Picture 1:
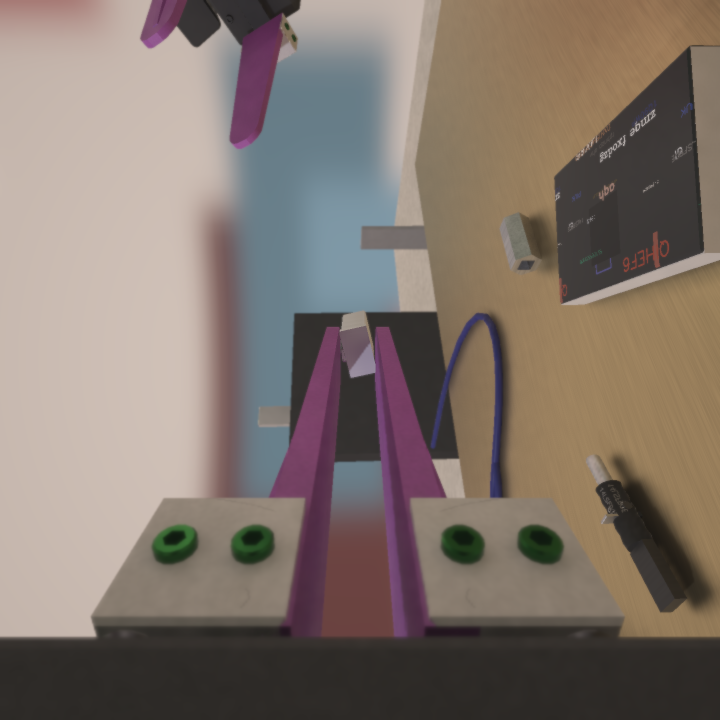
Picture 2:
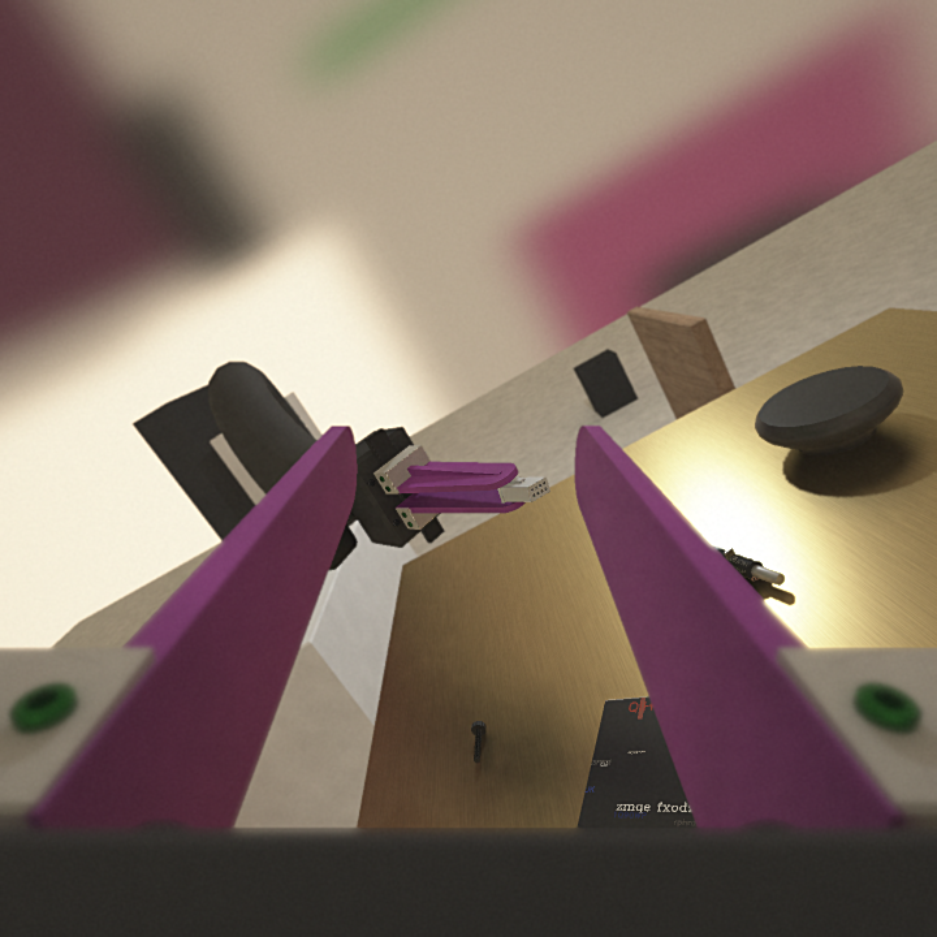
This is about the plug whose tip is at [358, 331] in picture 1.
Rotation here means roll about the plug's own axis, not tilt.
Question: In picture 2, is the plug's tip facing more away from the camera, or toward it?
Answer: toward

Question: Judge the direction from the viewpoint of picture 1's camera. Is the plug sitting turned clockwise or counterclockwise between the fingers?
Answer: counterclockwise

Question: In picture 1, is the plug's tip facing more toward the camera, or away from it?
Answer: away
